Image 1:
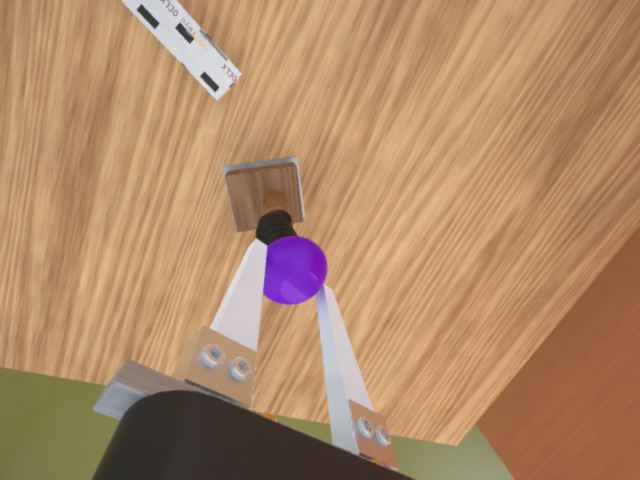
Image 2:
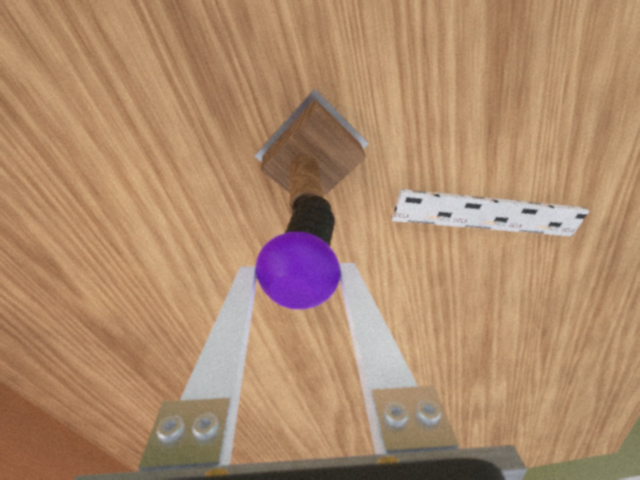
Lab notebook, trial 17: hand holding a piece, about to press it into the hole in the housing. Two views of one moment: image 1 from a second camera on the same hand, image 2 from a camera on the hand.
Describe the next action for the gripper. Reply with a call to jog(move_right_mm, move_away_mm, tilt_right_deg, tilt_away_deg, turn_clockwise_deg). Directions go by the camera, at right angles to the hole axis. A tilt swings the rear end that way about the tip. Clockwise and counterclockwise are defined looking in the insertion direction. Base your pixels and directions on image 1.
jog(5.8, 1.4, -9, -9, 0)
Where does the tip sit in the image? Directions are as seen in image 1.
[270, 224]
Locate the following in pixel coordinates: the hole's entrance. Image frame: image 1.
[278, 221]
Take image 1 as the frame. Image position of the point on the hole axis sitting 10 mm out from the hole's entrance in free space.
[279, 226]
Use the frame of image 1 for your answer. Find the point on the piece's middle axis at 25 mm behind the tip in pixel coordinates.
[279, 243]
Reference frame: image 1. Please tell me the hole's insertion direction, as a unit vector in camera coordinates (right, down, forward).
[-0.16, -0.38, 0.91]
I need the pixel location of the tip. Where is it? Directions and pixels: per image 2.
[316, 208]
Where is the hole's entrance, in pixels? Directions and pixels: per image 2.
[307, 207]
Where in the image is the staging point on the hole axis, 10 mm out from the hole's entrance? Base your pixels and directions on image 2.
[307, 217]
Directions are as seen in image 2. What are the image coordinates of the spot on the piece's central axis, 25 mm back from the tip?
[308, 234]
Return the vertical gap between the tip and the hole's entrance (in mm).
6
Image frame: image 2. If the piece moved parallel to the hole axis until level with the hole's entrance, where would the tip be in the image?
[316, 202]
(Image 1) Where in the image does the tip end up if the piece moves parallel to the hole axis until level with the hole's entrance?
[269, 221]
